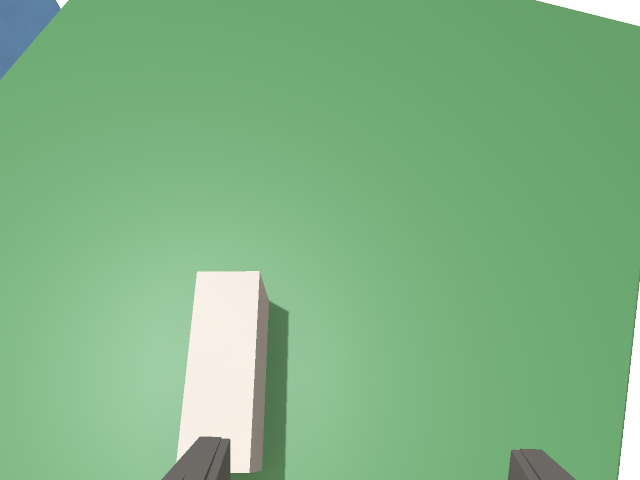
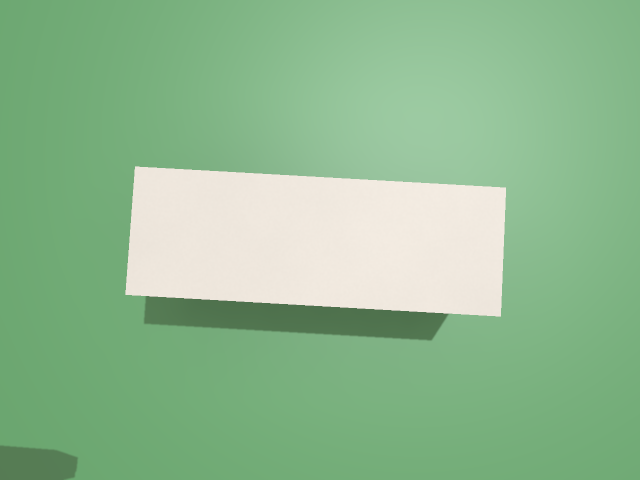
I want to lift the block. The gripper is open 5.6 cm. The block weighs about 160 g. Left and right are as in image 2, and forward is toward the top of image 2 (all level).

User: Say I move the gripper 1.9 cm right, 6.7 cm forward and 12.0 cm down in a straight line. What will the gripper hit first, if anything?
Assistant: Nothing
